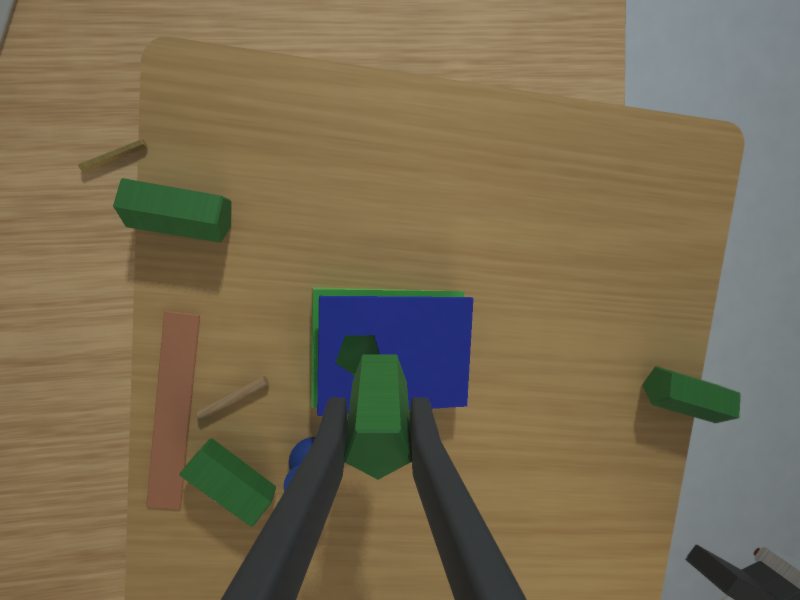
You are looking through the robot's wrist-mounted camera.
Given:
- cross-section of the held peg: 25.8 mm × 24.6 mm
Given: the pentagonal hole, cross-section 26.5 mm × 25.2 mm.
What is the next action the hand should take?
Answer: Tilt the held peg's tail end 12° to the right and 17° toward the top of the picture, pivoting on its leading end. Roll it 3° clockwise, as seen from its tail end. Shift the held peg 5 mm to the left and 1 mm toward the top of the picture. Then push it straight in.
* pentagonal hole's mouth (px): x=359, y=355
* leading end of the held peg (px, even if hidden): x=379, y=373
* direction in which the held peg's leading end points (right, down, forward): [-0.02, -0.41, 0.91]
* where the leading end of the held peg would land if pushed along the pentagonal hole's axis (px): x=367, y=356
